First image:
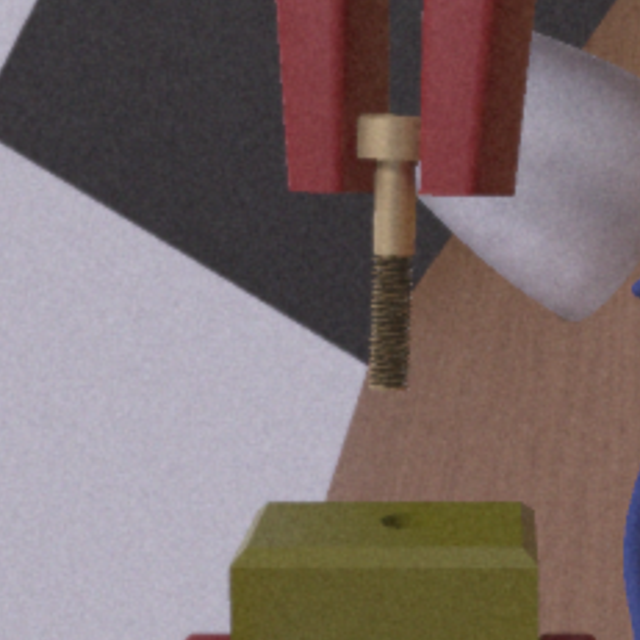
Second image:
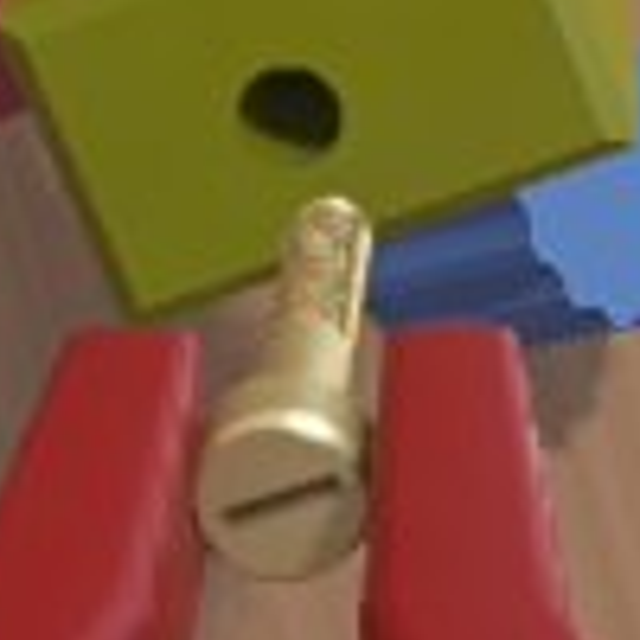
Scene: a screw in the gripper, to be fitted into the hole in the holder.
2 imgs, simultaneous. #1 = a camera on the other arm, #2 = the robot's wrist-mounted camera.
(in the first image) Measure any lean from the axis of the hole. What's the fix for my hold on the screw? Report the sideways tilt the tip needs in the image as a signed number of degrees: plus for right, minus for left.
3°
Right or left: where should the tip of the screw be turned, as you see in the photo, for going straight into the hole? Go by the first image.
right
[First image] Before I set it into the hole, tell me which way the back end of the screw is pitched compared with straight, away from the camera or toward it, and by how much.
Away from the camera by 3°
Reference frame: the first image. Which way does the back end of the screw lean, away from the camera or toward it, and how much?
Away from the camera, 3 degrees.
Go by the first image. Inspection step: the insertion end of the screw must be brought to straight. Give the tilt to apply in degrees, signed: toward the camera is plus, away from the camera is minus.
-3°
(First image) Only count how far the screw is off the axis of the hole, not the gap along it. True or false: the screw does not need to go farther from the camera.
True
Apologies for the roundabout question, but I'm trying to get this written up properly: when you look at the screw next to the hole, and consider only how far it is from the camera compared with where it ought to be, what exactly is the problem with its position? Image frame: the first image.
It's too far from the camera
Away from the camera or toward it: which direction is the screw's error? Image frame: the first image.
Away from the camera.
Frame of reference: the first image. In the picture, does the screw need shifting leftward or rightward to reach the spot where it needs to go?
It needs shifting rightward.
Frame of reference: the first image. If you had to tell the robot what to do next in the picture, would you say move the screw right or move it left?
I'd say move it right.
